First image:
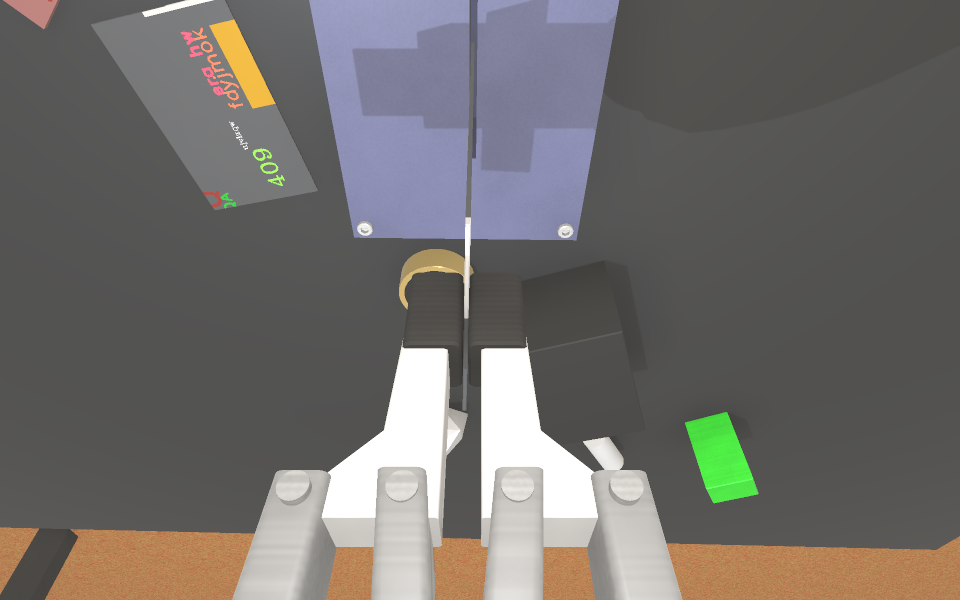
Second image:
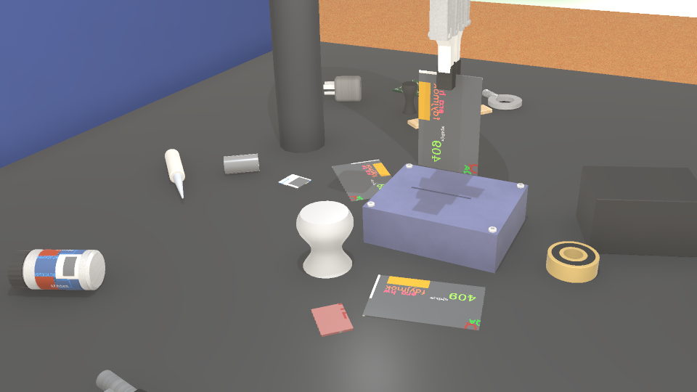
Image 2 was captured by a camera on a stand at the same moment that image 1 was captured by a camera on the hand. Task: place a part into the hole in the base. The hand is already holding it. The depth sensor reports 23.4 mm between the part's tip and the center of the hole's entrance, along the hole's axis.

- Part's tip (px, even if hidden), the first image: (471, 132)
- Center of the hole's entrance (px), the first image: (473, 84)
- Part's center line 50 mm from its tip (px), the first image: (468, 226)
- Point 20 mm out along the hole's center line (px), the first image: (472, 110)
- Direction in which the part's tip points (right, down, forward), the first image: [0.00, -0.70, 0.72]
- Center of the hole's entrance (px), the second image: (440, 192)
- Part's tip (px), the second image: (447, 170)
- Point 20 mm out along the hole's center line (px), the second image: (441, 172)
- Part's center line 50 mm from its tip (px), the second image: (448, 115)
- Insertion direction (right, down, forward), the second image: [0.04, 0.89, 0.46]
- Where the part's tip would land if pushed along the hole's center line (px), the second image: (446, 194)
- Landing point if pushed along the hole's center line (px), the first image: (471, 100)
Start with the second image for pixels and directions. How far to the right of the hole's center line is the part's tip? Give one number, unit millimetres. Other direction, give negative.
5.0
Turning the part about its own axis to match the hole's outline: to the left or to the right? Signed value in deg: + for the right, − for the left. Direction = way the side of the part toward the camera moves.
1
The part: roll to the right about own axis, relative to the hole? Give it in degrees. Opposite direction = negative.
-1
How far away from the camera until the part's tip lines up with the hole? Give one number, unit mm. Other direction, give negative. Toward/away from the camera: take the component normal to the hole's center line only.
2.2
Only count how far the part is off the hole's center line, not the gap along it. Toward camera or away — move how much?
2.2 mm away from the camera.
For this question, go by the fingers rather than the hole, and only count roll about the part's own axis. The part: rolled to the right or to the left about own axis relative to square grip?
Left
